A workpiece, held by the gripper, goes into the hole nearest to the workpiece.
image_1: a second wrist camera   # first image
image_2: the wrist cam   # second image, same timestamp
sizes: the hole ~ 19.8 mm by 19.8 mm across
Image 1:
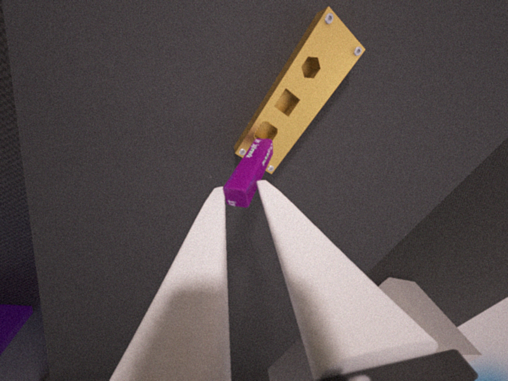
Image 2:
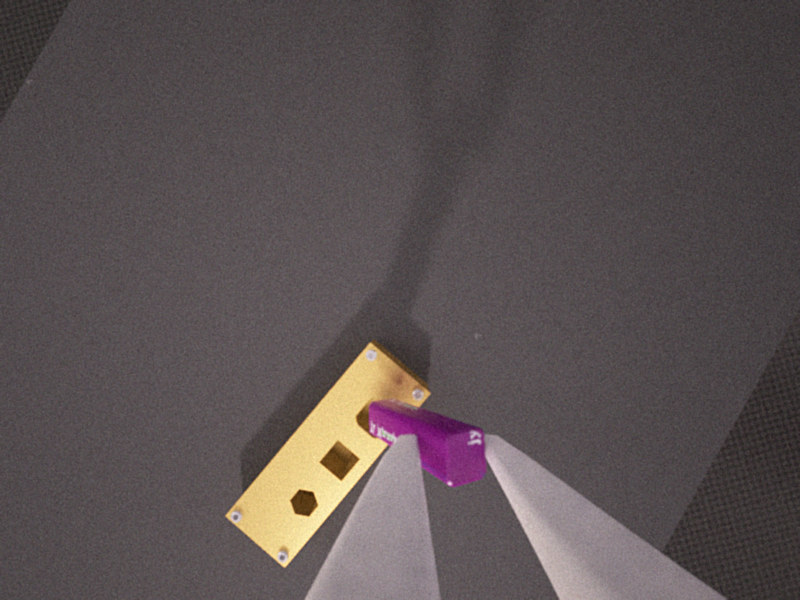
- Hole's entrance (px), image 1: (266, 133)
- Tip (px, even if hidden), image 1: (264, 146)
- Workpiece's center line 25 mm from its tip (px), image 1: (256, 160)
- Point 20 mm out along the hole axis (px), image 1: (270, 139)
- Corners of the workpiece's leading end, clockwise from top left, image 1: (255, 138), (271, 139), (272, 154), (256, 153)
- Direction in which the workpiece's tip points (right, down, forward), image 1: [0.31, -0.64, 0.70]
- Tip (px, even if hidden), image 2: (383, 415)
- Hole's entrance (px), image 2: (375, 418)
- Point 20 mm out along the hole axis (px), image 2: (371, 431)
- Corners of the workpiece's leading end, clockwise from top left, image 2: (369, 402), (395, 399), (396, 428), (370, 433)
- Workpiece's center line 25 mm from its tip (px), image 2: (403, 425)
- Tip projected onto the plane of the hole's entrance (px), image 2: (385, 406)
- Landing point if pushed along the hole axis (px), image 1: (261, 141)
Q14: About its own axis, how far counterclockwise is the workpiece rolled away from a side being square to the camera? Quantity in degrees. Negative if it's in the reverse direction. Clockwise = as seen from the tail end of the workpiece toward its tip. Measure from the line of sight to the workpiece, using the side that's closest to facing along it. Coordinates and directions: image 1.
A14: 30
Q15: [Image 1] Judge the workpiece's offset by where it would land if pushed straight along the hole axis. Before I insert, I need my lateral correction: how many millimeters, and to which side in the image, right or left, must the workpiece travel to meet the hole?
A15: 5.4 mm, right
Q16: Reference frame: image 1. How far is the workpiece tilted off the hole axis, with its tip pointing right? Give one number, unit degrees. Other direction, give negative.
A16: 27
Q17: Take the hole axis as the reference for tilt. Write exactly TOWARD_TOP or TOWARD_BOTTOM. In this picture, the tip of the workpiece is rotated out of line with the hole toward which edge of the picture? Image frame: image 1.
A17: TOWARD_TOP
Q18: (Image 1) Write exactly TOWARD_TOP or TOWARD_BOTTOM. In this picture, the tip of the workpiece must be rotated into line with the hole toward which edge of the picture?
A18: TOWARD_BOTTOM
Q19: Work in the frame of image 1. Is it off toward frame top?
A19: No
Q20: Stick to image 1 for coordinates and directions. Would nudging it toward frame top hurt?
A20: No
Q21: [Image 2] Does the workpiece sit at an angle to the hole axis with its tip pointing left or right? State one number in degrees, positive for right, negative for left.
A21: -25
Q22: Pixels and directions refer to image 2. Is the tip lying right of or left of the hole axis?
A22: Right
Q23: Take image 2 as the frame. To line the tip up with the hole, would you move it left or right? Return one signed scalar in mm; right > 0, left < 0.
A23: -4.6
